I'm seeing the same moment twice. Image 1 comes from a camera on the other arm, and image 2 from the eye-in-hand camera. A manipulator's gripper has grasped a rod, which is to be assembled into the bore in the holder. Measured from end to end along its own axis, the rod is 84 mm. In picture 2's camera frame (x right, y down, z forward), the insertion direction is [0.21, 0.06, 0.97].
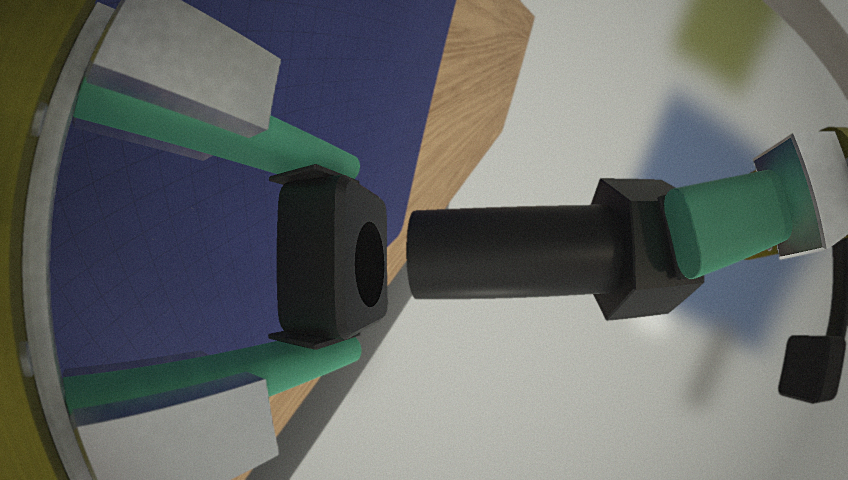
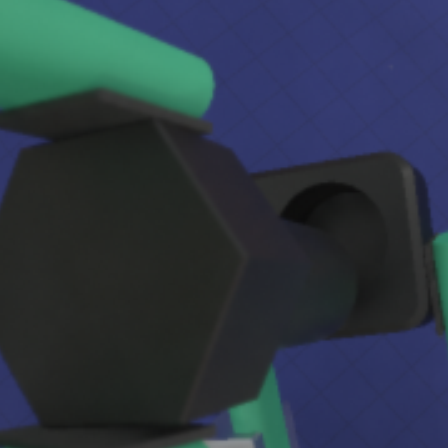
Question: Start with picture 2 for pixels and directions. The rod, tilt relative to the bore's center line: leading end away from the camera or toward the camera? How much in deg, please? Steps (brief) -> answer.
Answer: Leading end at [299, 285]
50 mm back along its center line: [204, 282]
If it were straight, that would be at [204, 282]
The difference has a component of 0.0 px away from the camera
At about 5.33 px/mm, that's 0.0 / 5.33 = 0.0 mm
Its back end leans asin(0.0 / 50) = 0° that way
=> 0 degrees
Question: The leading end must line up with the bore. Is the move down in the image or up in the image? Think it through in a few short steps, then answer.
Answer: Leading end at [299, 285], bore at [329, 241]
Gap along the axis ≈ 18.6 mm
Pushed straight in, it lands at [323, 285]
Its miss has a component of 44.9 px down in the image
Scale that way ≈ 3.98 px/mm
Offset = 44.9 / 3.98 = 11.3 mm
=> Up
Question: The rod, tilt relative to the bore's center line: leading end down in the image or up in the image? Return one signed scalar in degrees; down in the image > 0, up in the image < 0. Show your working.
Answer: Leading end at [299, 285]
50 mm back along its center line: [204, 282]
If it were straight, that would be at [204, 282]
The difference has a component of 0.0 px down in the image
At about 5.96 px/mm, that's 0.0 / 5.96 = 0.0 mm
Its back end leans asin(0.0 / 50) = 0° that way
=> 0
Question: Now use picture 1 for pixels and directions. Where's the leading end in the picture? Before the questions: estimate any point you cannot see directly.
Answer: [416, 254]
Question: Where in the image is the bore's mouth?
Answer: [371, 264]
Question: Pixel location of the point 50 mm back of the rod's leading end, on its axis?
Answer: [579, 249]
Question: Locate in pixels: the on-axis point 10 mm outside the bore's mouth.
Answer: [398, 264]
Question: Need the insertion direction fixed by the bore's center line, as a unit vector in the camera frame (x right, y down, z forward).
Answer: [-0.98, 0.03, 0.18]
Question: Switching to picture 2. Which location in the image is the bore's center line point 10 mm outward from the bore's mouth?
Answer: [317, 238]
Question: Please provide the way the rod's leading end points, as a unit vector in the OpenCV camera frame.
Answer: [0.21, 0.06, 0.97]
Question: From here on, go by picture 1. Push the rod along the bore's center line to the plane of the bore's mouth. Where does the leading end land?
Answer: [359, 255]
